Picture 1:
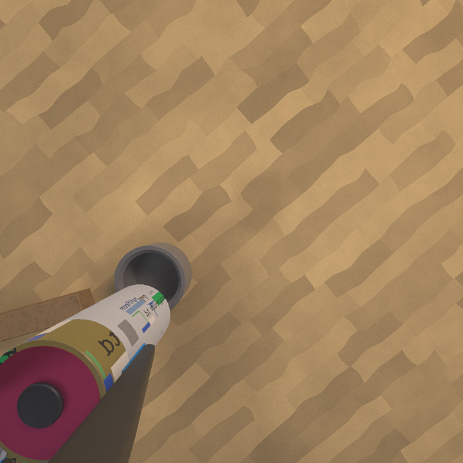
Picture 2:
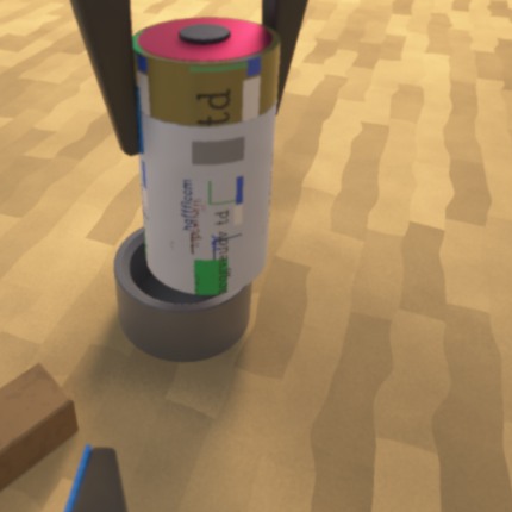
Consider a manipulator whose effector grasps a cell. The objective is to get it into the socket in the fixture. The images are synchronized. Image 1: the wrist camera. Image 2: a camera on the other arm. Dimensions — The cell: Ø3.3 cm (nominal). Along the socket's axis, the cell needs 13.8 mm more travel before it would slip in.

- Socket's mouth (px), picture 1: (149, 281)
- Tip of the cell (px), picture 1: (139, 314)
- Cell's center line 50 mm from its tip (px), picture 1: (72, 375)
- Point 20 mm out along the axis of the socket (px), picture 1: (134, 291)
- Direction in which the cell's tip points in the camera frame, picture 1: [0.00, 0.00, 1.00]
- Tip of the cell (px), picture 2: (206, 253)
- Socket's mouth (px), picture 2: (183, 259)
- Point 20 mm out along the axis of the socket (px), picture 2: (182, 206)
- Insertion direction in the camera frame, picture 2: [0.01, 0.85, 0.53]
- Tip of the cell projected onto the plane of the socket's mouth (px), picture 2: (205, 289)
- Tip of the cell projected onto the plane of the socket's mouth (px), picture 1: (149, 305)

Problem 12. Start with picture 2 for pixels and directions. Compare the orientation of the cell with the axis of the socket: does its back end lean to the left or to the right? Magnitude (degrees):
Left, 0.9°

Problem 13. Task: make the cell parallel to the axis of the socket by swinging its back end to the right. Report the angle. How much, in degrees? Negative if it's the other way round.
0.9

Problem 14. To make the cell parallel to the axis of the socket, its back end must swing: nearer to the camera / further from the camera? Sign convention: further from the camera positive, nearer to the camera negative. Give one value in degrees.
-1.7

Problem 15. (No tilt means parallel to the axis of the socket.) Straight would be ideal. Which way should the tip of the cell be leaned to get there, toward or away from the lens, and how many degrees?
Away from the lens, 1.7°

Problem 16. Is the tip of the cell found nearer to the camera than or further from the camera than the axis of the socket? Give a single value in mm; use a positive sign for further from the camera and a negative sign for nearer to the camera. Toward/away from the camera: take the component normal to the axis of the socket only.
-13.1

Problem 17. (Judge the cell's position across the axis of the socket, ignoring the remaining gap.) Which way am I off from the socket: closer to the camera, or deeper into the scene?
Closer to the camera.

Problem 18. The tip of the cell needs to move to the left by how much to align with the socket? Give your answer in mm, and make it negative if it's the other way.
6.6

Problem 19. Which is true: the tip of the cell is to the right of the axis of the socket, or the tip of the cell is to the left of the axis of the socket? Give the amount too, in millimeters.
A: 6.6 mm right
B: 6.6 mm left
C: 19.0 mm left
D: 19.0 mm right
A

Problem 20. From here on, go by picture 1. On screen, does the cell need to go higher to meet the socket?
Yes

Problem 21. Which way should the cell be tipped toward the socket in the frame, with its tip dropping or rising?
rising

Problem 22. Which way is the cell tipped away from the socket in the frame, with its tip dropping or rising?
dropping
